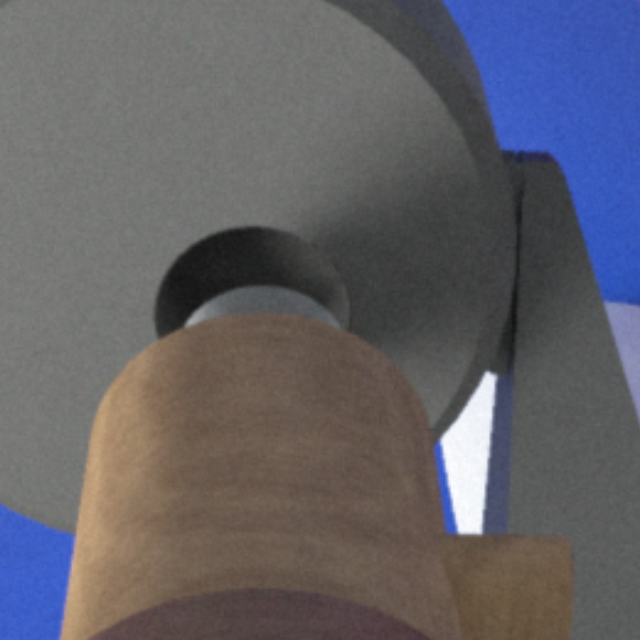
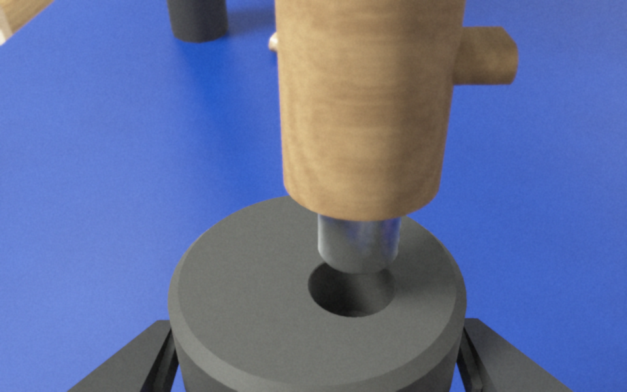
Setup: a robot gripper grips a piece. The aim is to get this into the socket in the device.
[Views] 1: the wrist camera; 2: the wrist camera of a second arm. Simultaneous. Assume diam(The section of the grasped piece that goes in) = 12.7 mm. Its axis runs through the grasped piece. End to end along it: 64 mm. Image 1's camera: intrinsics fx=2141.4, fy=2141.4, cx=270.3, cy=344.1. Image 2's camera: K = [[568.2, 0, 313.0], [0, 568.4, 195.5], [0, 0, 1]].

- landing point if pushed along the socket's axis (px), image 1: (262, 316)
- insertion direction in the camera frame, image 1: [0.00, -0.45, 0.90]
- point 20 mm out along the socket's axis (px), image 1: (251, 447)
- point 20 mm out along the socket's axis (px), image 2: (356, 184)
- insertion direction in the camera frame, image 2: [0.01, 0.82, 0.57]
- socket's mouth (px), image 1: (253, 316)
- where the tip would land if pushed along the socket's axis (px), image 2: (356, 284)
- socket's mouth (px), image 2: (352, 284)
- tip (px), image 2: (357, 248)
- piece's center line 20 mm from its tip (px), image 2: (362, 138)
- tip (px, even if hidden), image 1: (262, 362)
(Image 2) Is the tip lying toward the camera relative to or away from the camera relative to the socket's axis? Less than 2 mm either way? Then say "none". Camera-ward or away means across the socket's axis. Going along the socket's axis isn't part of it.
none
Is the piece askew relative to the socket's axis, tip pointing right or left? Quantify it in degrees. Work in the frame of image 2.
0°
